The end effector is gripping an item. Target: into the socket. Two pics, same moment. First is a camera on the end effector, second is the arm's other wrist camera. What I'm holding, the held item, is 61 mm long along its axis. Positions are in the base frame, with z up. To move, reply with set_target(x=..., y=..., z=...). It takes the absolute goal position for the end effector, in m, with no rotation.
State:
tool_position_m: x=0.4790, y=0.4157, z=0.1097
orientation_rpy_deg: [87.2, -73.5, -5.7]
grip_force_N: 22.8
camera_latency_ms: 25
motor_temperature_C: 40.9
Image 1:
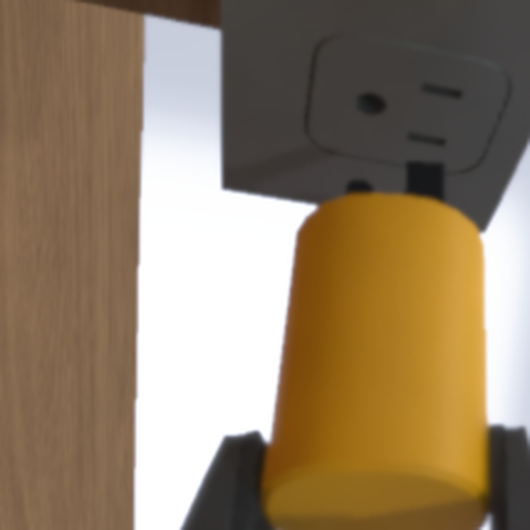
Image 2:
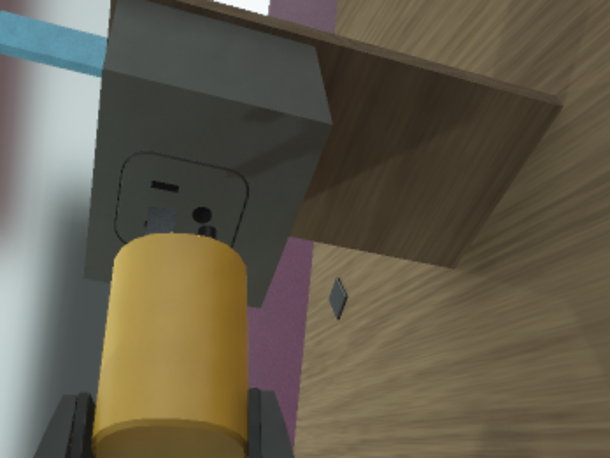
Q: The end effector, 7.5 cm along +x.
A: set_target(x=0.5540, y=0.4157, z=0.1097)
